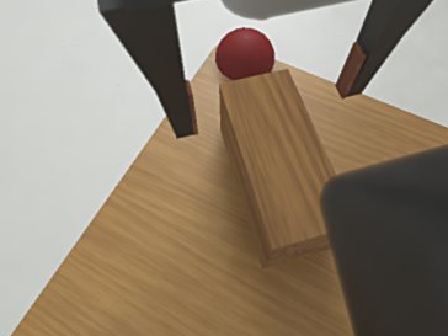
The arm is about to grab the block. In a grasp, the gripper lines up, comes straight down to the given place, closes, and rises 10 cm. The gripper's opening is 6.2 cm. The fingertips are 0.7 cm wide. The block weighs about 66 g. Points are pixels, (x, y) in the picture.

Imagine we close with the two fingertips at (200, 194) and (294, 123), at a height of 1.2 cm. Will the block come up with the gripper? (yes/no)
yes
